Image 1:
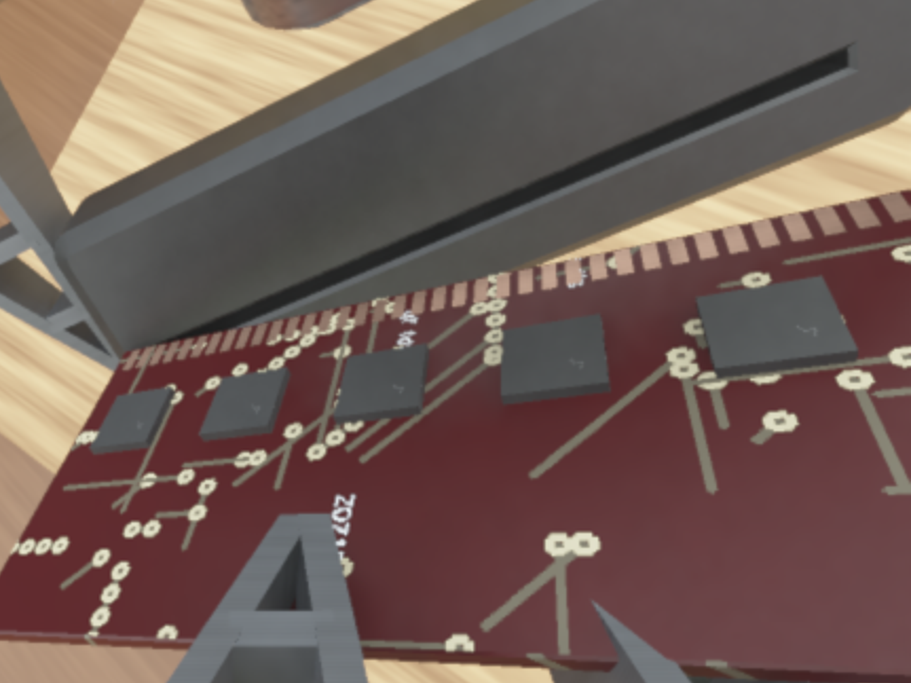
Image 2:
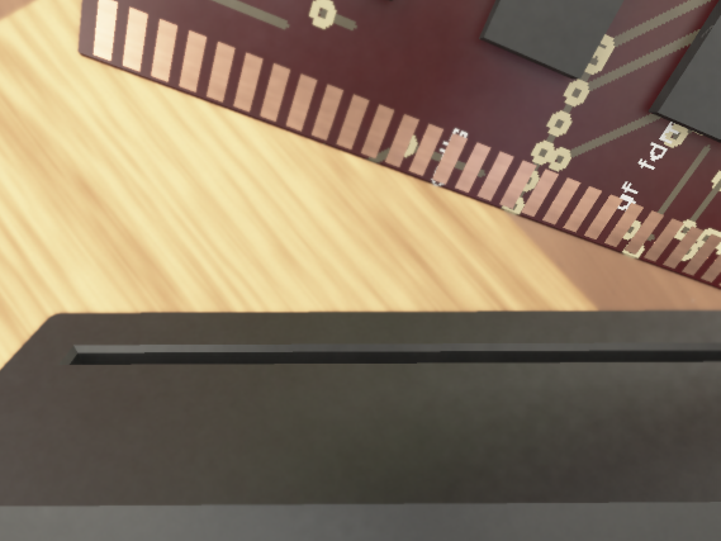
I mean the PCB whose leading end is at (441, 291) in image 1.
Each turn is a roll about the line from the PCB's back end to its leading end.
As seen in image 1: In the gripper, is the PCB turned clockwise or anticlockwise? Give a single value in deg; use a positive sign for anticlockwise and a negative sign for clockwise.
+27

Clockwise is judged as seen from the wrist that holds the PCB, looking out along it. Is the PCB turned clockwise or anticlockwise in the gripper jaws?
Anticlockwise

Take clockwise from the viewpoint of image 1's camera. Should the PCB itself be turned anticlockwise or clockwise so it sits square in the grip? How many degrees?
27° clockwise
